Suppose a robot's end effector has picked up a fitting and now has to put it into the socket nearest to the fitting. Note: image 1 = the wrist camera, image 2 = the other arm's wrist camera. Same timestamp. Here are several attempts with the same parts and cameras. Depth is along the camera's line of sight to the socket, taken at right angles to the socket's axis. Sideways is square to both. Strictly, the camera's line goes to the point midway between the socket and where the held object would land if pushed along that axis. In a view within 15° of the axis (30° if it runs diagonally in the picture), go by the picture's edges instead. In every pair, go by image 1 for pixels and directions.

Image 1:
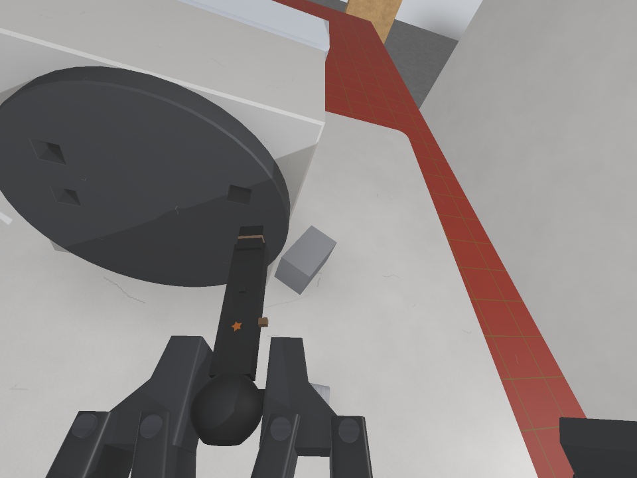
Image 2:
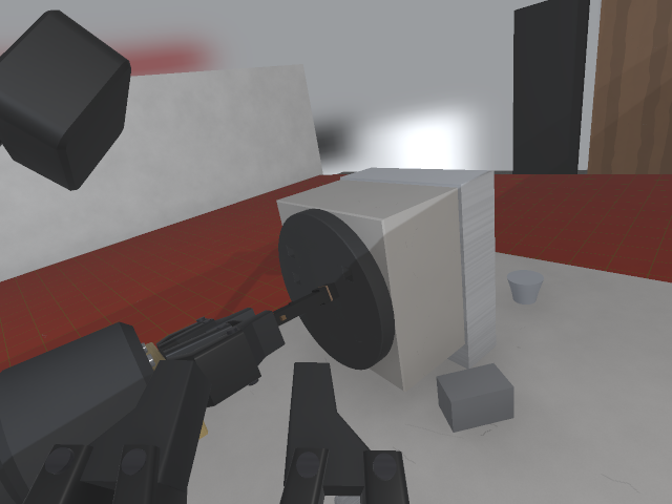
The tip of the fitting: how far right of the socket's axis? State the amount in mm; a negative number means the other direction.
8.9
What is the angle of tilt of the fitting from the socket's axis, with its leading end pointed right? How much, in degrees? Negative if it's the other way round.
-1
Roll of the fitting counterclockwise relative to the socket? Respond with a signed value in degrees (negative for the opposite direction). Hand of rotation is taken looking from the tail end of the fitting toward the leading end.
21
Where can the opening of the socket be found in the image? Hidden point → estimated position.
[238, 195]

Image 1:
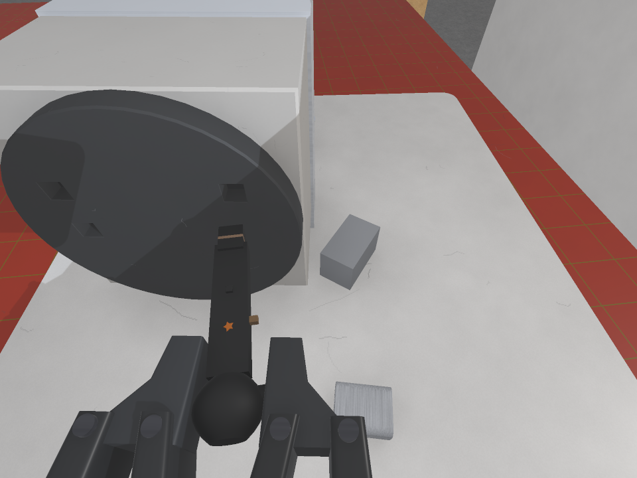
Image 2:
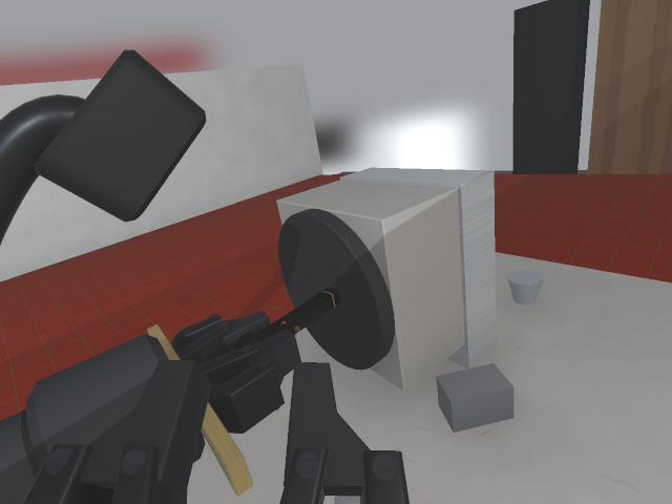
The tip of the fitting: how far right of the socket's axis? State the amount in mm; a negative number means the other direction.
3.5
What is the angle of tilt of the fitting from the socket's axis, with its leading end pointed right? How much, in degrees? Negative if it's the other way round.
-9
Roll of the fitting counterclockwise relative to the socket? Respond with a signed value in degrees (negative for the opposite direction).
0
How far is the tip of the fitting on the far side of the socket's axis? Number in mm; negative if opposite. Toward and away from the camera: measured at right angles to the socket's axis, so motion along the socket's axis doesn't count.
7.8
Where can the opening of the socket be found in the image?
[233, 193]

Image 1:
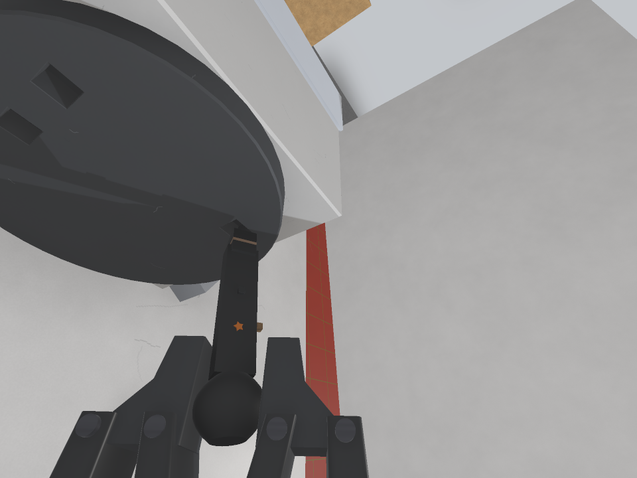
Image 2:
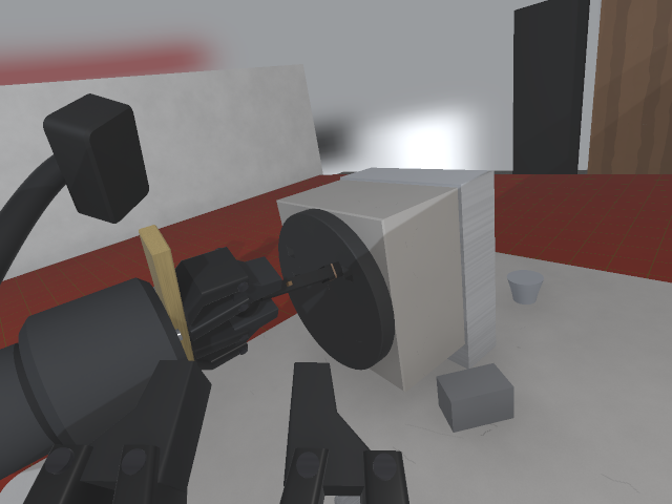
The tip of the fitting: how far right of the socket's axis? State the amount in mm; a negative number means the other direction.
3.0
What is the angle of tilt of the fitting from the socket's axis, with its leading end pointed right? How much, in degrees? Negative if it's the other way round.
-6
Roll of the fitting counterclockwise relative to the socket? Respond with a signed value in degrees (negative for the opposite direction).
30
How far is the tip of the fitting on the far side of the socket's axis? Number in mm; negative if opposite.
-4.2
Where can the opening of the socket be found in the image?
[235, 230]

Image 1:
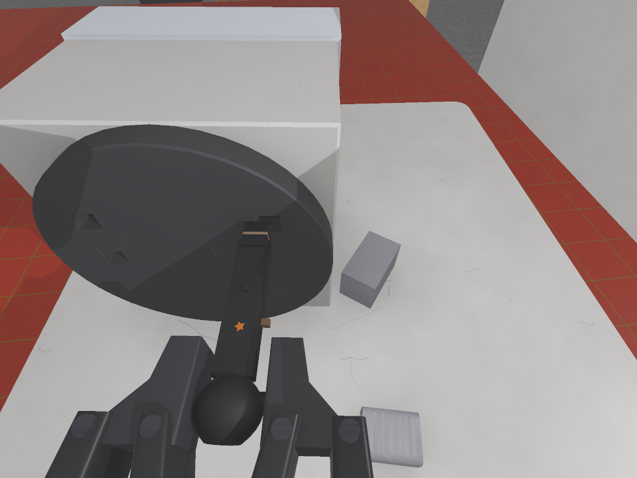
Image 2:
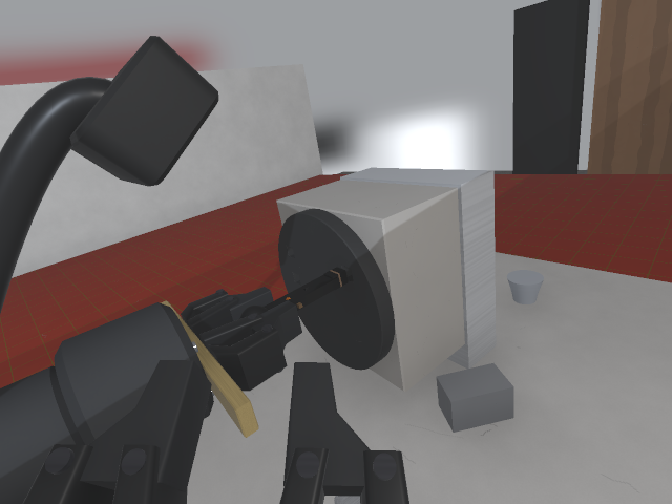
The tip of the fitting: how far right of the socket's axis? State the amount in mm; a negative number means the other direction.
-3.0
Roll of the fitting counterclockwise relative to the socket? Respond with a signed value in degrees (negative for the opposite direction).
0
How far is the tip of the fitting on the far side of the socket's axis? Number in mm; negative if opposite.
1.6
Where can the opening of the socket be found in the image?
[267, 224]

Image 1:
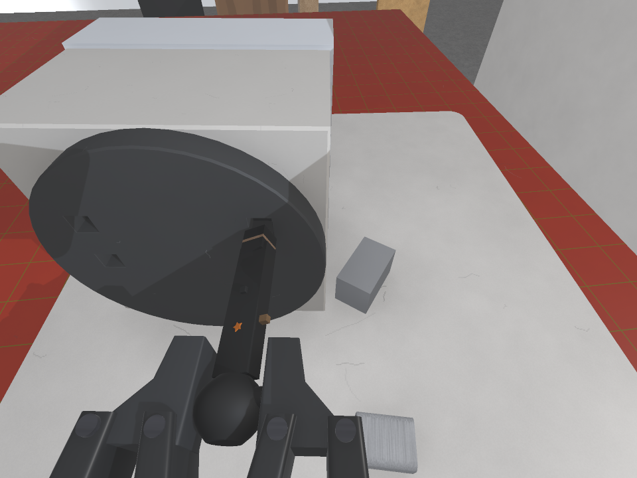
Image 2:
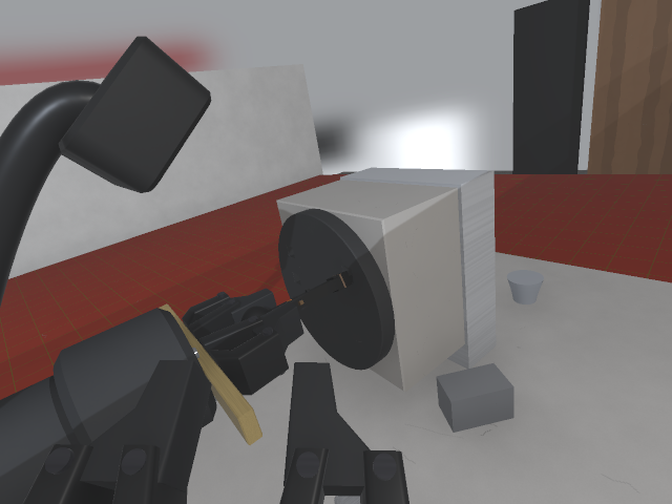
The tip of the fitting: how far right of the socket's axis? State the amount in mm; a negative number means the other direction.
0.7
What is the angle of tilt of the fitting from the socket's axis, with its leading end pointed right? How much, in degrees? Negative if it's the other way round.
0
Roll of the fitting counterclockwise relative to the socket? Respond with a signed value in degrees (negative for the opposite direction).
25
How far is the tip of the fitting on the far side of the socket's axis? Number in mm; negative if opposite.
2.1
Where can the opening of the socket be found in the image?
[260, 226]
